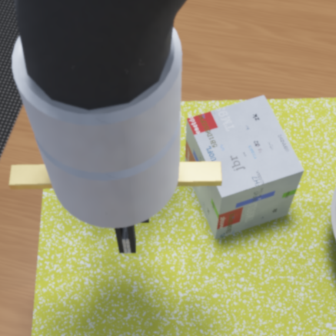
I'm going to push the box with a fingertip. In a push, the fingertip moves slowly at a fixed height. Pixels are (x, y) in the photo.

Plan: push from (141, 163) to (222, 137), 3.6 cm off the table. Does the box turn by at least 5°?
Yes

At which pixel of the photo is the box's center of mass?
(239, 168)
